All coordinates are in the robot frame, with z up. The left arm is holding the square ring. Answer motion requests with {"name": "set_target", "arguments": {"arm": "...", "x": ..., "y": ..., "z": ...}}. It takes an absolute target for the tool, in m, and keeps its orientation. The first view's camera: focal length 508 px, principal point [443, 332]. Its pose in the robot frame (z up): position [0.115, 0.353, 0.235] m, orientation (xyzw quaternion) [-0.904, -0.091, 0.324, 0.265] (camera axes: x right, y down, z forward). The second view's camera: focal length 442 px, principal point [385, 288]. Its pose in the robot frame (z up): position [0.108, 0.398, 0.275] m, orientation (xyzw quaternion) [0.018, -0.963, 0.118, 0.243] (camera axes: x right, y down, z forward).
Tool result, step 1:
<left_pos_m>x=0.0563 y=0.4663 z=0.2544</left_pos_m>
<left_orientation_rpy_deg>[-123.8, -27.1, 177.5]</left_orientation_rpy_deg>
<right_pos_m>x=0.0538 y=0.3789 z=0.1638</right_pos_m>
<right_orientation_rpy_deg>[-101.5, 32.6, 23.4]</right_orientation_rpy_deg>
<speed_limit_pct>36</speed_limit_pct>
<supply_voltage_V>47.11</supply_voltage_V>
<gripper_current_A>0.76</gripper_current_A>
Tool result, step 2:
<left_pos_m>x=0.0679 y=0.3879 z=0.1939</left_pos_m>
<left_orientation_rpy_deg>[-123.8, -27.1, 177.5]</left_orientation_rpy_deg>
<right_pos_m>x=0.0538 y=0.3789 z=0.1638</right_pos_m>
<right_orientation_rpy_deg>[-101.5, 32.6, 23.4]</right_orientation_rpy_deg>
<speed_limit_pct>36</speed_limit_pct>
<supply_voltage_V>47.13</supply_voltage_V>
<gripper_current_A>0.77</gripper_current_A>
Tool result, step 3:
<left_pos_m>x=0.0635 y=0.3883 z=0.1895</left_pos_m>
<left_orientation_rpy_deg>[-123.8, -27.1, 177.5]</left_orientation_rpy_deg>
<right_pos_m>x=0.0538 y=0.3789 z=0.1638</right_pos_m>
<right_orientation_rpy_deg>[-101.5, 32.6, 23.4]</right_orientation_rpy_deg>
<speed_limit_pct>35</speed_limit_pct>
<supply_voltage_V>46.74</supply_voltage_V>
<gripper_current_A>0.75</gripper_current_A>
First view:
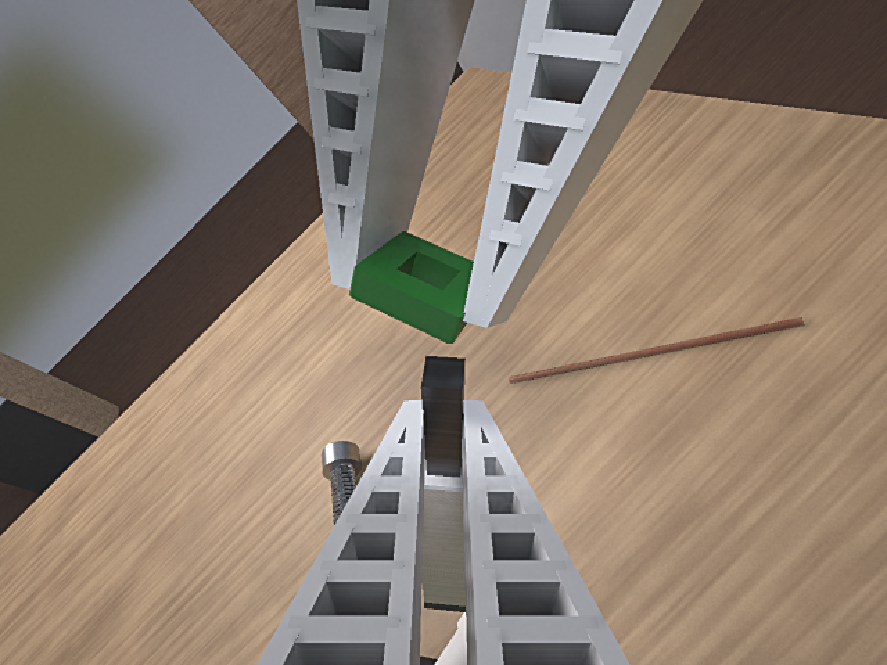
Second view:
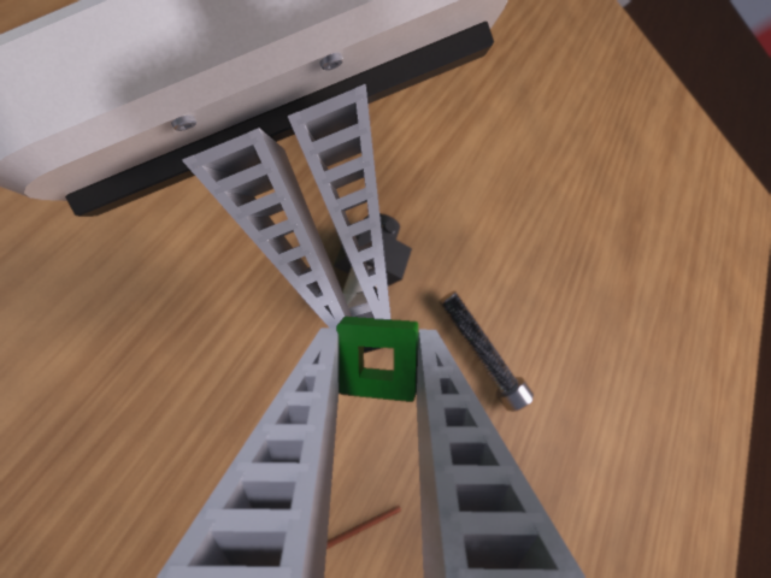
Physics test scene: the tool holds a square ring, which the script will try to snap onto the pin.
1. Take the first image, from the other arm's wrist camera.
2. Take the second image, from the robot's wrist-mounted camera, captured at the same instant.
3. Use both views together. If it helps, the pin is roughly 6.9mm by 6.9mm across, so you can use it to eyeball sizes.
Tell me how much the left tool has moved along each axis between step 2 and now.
x=-0.0044 y=0.0004 z=-0.0044
